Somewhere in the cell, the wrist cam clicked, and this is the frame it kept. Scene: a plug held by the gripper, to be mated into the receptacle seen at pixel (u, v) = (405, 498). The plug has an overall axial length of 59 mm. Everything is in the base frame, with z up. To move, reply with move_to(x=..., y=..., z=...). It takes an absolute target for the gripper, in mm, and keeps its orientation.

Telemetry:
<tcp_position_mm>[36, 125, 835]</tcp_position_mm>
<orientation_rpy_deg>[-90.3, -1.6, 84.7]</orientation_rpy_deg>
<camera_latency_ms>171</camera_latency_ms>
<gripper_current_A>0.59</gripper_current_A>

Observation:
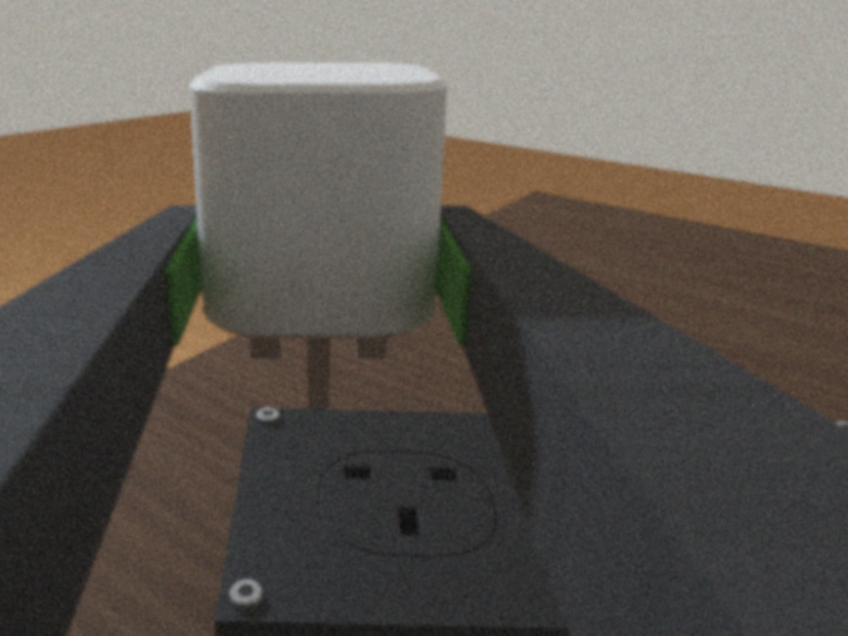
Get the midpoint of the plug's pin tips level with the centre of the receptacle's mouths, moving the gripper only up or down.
move_to(x=36, y=125, z=792)
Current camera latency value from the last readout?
171 ms
